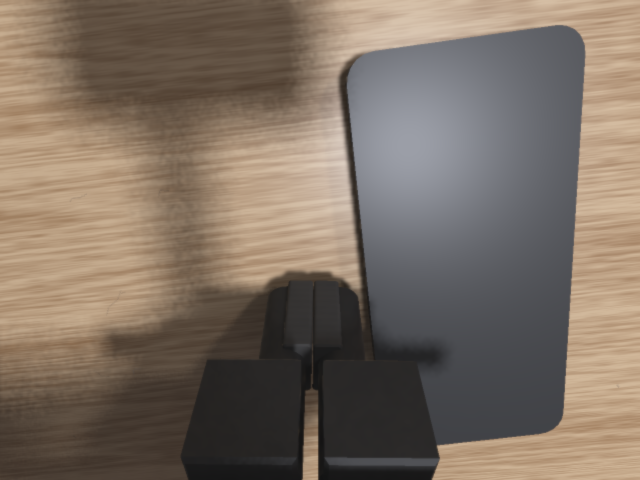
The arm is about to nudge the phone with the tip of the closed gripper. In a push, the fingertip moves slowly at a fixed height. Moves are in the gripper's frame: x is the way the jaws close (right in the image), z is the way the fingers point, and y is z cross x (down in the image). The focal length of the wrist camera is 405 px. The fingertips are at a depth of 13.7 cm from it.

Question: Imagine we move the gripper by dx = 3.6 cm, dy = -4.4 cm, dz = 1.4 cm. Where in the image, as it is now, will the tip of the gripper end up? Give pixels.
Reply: [433, 166]

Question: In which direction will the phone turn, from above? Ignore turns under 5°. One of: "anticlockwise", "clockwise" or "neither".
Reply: clockwise
